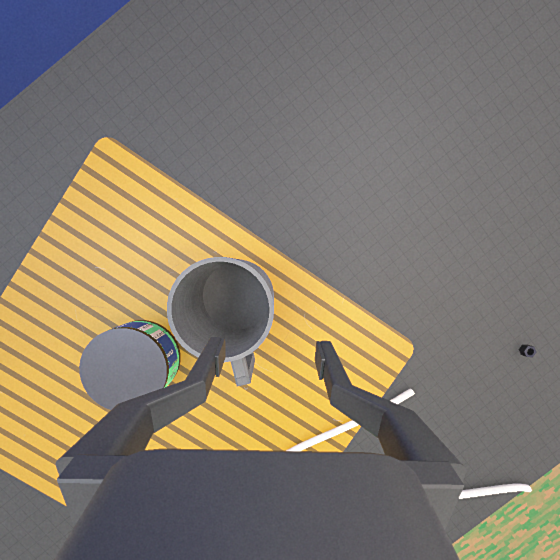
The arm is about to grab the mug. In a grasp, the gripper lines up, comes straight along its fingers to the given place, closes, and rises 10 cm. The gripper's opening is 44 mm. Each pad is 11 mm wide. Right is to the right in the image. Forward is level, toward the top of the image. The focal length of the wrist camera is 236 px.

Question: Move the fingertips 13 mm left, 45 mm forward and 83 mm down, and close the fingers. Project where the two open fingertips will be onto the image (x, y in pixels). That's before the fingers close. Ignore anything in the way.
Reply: (229, 259) and (282, 261)

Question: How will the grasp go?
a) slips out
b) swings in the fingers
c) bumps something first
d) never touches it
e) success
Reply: c
